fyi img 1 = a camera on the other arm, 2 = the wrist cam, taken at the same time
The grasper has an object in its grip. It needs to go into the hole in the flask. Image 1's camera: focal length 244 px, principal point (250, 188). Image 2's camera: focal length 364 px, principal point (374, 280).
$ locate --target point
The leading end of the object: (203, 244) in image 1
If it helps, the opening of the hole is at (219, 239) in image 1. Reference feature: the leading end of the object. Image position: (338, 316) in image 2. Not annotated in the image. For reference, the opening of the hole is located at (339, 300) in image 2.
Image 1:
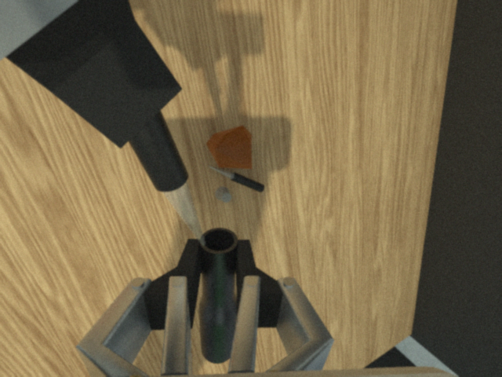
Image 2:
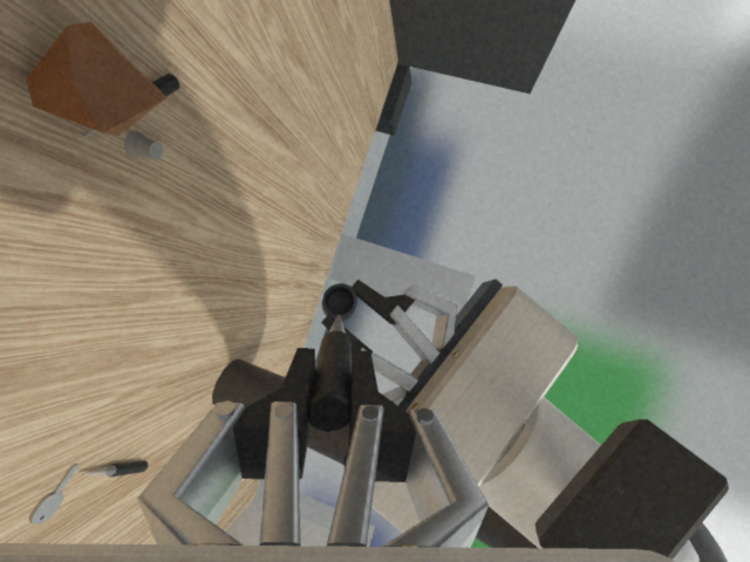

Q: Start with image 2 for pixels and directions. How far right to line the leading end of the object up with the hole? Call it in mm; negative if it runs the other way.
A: 0.5
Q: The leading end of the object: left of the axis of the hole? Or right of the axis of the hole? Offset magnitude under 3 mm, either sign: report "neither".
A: neither
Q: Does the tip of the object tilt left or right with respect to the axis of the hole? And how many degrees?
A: 2° right
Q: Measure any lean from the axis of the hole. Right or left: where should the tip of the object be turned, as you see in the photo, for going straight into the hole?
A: left
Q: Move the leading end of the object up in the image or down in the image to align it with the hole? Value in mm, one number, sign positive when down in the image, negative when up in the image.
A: -8.7
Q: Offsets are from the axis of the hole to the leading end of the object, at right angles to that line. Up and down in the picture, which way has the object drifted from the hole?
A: Down
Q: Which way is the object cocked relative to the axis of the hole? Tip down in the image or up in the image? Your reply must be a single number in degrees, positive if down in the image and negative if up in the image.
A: -17
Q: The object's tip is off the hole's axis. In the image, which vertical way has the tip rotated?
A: Up
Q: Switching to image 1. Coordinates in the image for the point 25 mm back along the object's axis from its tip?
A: (185, 207)
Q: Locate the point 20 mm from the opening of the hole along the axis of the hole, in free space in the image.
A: (219, 207)
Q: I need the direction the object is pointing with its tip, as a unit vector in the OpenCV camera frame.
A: [0.17, 0.74, 0.65]
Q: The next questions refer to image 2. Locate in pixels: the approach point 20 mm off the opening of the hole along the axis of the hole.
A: (340, 298)
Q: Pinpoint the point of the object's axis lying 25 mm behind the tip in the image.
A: (337, 332)
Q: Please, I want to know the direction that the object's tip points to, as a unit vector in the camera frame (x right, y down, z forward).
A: [-0.07, -0.20, 0.98]
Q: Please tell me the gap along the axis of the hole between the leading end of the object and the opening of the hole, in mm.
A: 2.1
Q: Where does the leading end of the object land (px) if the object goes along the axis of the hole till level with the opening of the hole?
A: (338, 316)
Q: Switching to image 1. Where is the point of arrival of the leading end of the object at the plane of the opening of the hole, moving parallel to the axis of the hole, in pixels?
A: (203, 247)
